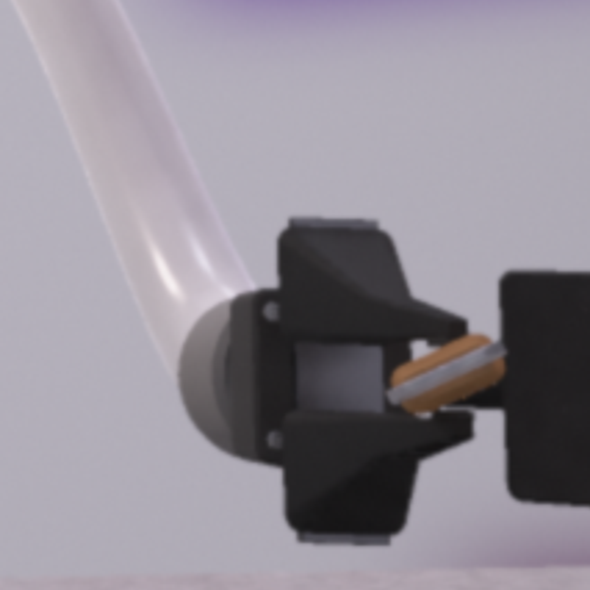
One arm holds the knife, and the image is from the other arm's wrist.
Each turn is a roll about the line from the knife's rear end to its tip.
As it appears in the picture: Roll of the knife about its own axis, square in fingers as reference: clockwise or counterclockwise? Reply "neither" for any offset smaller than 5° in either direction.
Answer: counterclockwise

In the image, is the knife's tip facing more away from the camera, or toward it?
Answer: toward
